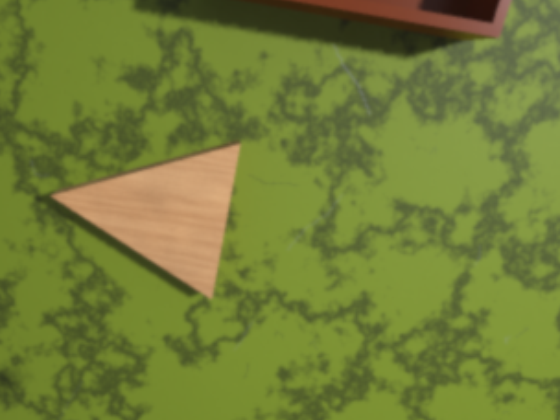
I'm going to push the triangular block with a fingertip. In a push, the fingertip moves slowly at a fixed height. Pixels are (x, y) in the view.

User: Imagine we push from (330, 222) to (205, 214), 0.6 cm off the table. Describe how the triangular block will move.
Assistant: It slides along with almost no turn.
